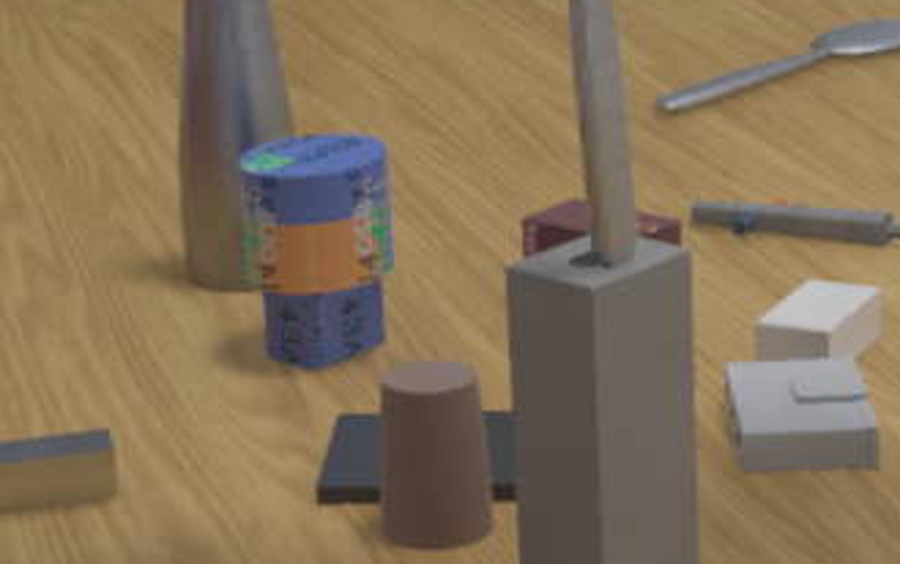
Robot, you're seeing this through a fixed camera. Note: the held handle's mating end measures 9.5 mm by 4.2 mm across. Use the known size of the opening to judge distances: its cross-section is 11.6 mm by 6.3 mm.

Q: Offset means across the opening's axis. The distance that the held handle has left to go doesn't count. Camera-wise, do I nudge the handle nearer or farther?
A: farther
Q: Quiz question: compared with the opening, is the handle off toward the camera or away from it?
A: Toward it
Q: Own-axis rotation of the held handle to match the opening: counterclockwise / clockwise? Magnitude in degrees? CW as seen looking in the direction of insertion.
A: 0 degrees
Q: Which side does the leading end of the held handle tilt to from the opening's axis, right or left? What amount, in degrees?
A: 4 degrees right
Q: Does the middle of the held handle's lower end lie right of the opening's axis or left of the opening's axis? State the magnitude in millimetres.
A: 3.1 mm right
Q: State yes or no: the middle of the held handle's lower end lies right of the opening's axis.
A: yes
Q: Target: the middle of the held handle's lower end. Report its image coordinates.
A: [617, 263]
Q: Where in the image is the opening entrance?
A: [598, 256]
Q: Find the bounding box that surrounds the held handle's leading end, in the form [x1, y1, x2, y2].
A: [603, 257, 631, 268]
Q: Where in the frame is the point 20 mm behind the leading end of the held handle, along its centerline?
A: [605, 147]
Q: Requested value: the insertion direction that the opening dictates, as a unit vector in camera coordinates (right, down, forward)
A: [0.07, 0.94, 0.32]
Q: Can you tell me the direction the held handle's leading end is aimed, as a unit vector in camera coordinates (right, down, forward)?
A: [0.14, 0.93, 0.34]
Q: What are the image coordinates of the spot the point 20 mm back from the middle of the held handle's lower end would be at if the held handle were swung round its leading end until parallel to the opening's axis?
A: [613, 145]
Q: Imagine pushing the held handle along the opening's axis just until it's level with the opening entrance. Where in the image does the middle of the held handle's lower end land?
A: [617, 264]
